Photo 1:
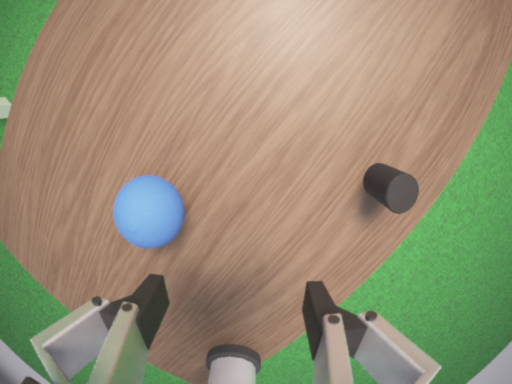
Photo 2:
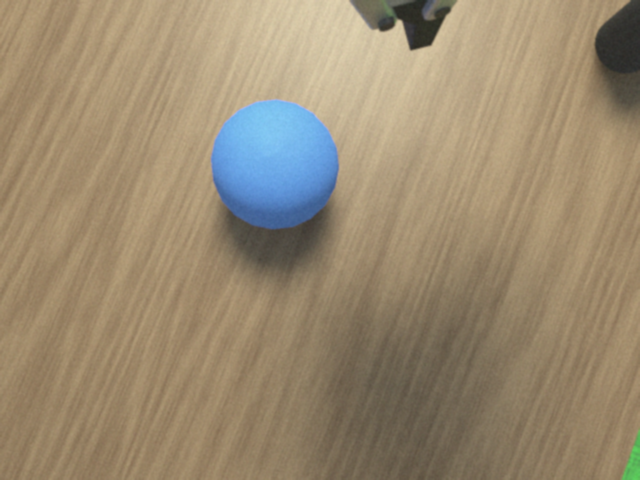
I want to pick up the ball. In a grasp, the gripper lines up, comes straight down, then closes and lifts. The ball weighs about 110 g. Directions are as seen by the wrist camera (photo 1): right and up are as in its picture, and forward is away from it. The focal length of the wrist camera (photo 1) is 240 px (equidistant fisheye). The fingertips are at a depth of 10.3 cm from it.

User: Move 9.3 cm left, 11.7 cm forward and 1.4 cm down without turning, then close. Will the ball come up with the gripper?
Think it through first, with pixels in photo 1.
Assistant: Open fingertips: (126, 250) and (183, 256)
Their height above the table: 4.4 cm
Way in: clear.
The fingers overlap it by 0.7 cm from their tips.
They only catch its edge, so the first finger pushes it aside.
Answer: No

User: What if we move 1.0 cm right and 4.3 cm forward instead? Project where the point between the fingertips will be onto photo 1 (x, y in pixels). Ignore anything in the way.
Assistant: (255, 268)

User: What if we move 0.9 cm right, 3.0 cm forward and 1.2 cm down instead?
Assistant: (254, 293)

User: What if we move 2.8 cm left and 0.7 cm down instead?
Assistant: (176, 304)

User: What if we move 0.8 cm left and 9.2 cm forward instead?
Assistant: (234, 249)

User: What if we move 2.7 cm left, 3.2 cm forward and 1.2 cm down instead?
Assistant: (194, 290)

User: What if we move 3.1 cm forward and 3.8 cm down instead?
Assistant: (239, 328)

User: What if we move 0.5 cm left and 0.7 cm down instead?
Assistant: (224, 308)

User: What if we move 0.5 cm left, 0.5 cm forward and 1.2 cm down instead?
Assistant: (226, 313)
